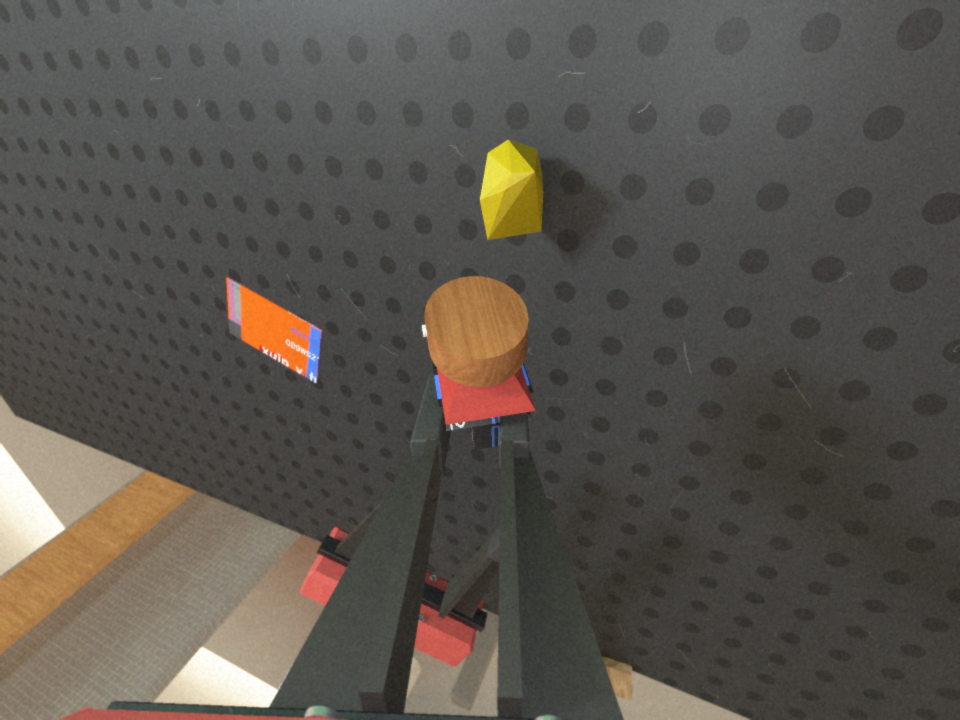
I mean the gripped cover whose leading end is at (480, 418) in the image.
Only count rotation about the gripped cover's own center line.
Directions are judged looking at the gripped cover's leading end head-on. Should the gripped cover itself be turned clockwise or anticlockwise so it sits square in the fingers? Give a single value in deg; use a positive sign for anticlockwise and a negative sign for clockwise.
12.2
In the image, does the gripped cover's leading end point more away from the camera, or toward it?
away
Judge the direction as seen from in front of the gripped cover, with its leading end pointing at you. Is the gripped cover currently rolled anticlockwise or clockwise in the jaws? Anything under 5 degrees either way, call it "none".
clockwise
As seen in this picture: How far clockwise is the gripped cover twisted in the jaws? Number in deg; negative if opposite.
-12.2
